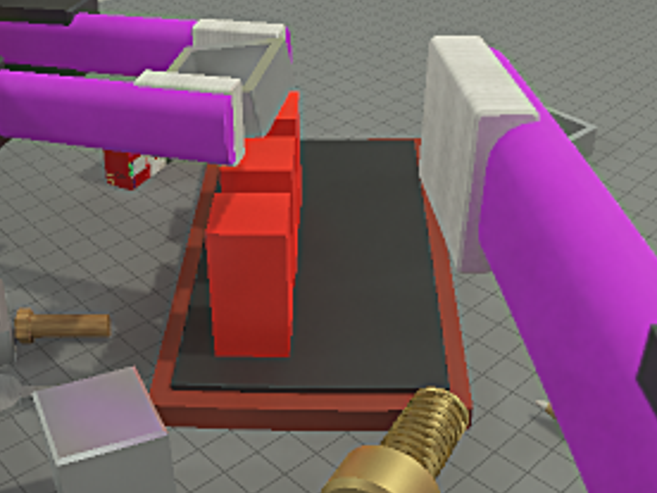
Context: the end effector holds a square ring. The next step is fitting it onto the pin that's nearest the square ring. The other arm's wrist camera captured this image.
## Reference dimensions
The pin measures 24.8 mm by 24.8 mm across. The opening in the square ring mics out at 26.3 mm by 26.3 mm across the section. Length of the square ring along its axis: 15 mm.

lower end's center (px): [229, 111]
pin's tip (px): [248, 212]
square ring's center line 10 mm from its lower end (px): [221, 82]
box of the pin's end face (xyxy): [205, 192, 289, 234]
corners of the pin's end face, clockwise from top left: [214, 192], [289, 193], [286, 234], [205, 233]
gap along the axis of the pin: 34.6 mm
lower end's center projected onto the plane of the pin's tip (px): [235, 209]
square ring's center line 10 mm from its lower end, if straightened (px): [227, 80]
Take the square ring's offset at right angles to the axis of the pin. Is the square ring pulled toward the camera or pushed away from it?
pushed
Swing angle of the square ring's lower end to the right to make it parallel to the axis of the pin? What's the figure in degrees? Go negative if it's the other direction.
-12
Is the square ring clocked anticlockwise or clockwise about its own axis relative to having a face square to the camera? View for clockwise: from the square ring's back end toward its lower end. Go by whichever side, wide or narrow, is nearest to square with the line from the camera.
clockwise
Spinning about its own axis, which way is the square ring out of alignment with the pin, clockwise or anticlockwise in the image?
It's out clockwise.
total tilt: 12 degrees
